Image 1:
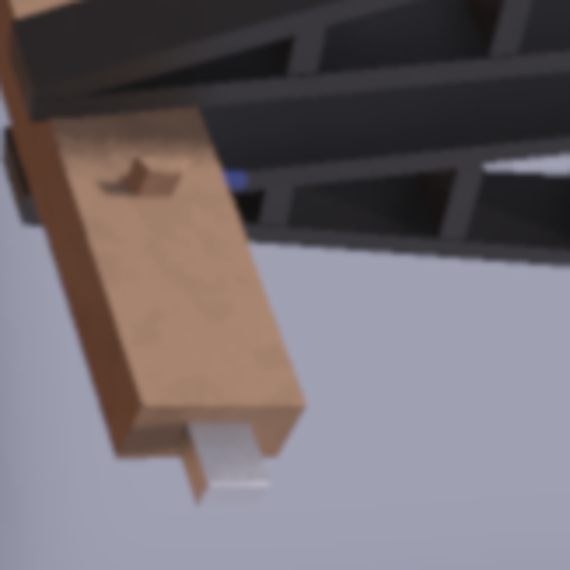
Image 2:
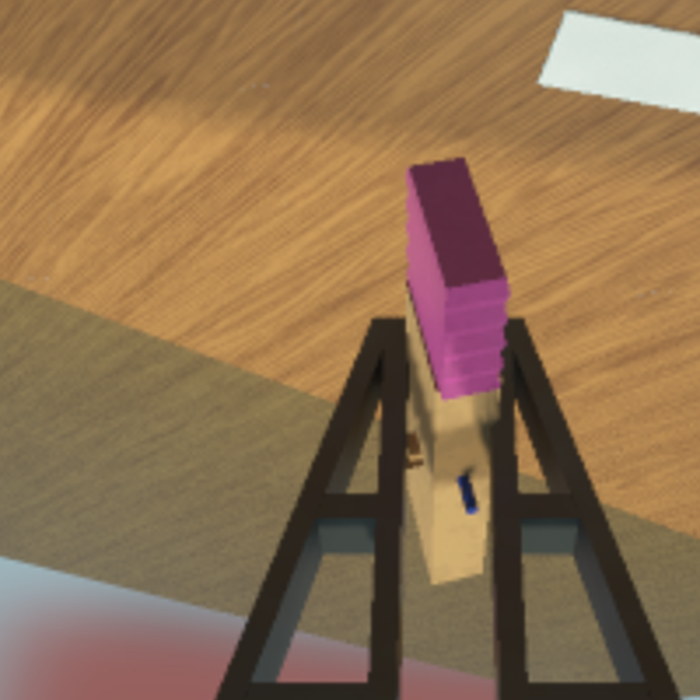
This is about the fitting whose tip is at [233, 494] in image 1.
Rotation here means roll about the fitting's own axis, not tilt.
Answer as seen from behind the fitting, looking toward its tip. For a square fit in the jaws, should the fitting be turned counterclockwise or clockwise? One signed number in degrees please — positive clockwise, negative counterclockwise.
14
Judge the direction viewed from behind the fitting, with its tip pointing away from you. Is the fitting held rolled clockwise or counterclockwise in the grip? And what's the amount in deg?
14 degrees counterclockwise
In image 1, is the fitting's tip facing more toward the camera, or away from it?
Toward
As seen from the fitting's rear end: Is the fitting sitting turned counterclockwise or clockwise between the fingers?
Counterclockwise
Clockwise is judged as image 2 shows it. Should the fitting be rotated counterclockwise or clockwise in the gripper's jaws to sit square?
Clockwise
